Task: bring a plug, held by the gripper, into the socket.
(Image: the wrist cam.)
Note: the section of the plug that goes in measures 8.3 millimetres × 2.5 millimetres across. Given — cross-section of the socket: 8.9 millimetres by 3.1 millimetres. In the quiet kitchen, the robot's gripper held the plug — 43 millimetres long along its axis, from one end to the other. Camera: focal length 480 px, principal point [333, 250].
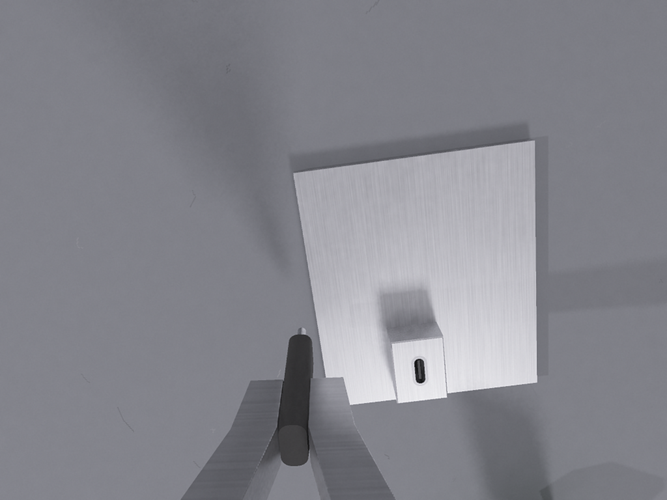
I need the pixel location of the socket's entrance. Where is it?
[419, 371]

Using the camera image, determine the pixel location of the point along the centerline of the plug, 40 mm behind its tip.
[294, 435]

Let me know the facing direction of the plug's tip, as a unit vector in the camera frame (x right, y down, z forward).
[-0.01, -0.38, 0.92]

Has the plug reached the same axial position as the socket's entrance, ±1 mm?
Yes

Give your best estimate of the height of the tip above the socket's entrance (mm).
0.5 mm

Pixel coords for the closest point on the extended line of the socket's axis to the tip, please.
[420, 371]

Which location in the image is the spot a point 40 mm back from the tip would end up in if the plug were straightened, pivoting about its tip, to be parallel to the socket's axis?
[292, 423]

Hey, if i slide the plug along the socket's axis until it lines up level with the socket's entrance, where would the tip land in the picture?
[302, 338]

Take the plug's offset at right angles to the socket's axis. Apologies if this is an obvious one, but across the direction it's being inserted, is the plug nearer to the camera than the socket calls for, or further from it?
nearer

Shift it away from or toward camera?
Away

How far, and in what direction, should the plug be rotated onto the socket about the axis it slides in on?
6 degrees counterclockwise

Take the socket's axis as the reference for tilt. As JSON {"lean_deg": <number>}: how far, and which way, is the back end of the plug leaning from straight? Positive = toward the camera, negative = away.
{"lean_deg": -5}

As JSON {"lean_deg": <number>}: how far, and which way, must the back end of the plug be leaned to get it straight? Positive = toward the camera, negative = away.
{"lean_deg": 5}

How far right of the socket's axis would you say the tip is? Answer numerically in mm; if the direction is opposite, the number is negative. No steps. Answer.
-34.8
